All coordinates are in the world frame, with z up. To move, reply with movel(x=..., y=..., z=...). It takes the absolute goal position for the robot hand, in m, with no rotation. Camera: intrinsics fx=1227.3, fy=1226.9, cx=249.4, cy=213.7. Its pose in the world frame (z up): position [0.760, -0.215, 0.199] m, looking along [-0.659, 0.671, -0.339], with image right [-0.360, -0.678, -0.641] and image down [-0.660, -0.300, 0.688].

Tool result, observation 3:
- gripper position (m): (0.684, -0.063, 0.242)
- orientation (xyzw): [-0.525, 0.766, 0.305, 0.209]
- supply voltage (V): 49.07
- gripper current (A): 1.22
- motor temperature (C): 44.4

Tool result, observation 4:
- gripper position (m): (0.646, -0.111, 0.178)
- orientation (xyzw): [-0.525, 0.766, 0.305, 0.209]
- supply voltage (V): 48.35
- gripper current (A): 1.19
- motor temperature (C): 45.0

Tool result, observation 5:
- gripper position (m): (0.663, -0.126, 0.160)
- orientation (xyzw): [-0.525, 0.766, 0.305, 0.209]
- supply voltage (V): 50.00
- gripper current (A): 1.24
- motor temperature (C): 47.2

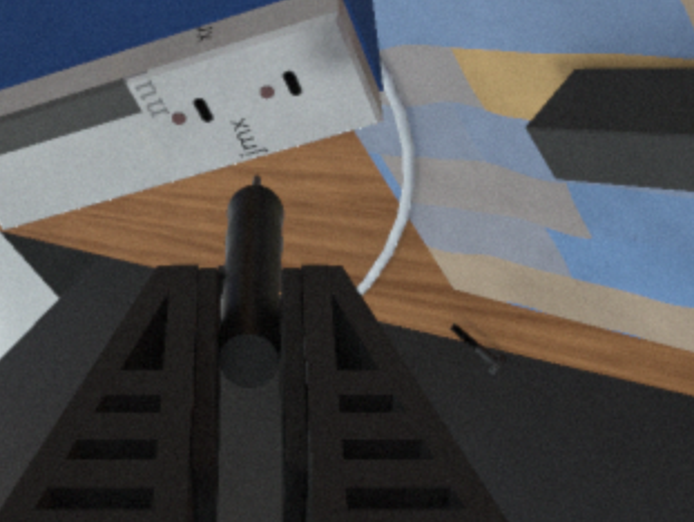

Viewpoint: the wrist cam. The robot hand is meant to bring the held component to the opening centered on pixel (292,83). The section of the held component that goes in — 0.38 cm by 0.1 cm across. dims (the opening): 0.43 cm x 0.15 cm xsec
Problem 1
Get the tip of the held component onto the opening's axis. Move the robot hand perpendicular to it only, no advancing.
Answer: movel(x=0.661, y=-0.129, z=0.157)

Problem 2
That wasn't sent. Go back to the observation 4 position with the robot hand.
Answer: movel(x=0.646, y=-0.111, z=0.178)

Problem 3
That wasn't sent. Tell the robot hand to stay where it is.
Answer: movel(x=0.663, y=-0.126, z=0.160)
